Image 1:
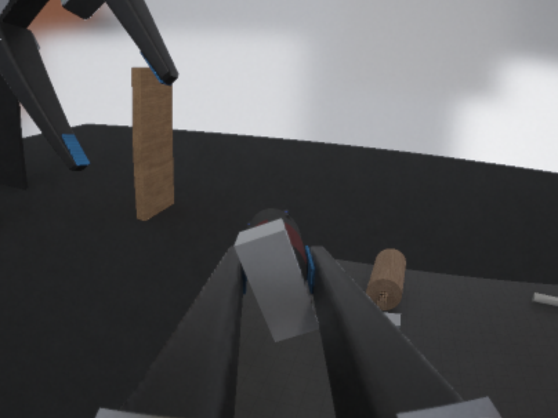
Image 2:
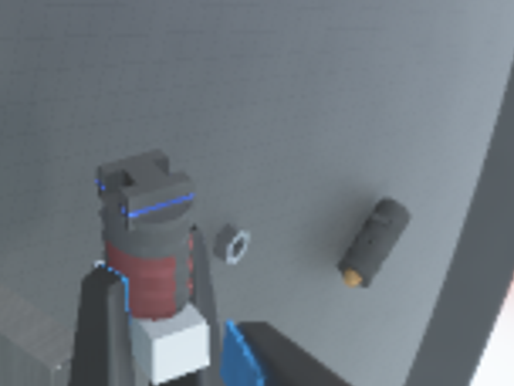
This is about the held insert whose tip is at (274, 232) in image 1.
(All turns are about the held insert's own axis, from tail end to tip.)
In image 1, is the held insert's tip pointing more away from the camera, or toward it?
away
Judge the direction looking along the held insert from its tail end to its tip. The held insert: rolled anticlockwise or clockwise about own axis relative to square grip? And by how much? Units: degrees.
20° anticlockwise
